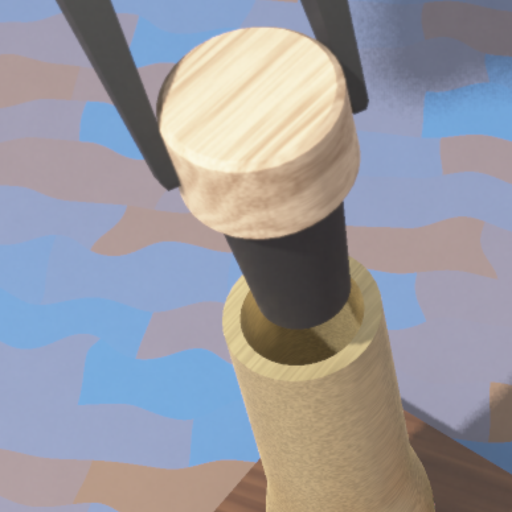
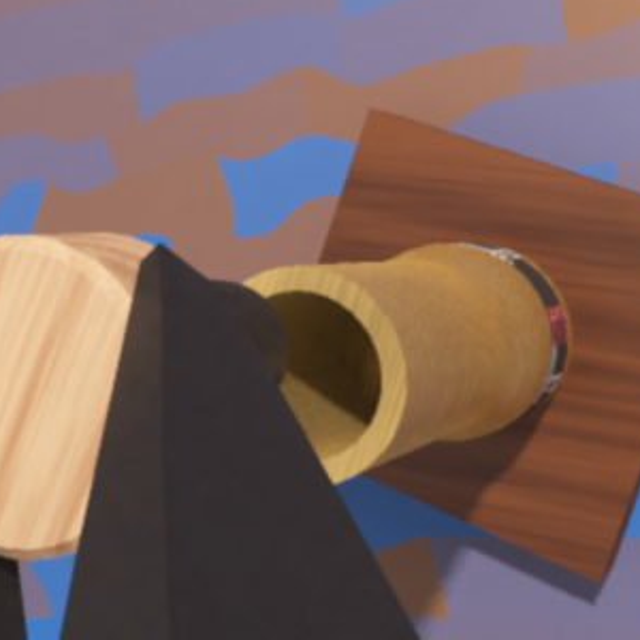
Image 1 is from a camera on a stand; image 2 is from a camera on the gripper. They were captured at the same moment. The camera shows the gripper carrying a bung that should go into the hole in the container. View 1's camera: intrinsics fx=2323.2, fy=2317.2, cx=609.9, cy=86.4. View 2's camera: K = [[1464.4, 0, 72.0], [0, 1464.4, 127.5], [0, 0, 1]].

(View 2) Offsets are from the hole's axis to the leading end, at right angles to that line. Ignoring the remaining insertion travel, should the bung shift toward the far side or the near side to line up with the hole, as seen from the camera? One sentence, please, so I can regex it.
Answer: It should shift toward the near side.

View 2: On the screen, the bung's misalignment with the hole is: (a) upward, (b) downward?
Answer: (a) upward

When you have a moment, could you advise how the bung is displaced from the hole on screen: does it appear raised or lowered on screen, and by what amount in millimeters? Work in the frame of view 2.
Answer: Raised, 4.3 mm

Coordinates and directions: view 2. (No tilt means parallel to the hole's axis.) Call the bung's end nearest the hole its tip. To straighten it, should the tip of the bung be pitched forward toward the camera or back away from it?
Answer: The tip should be pitched forward toward the camera.

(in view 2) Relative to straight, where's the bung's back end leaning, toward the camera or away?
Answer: It's leaning toward the camera.
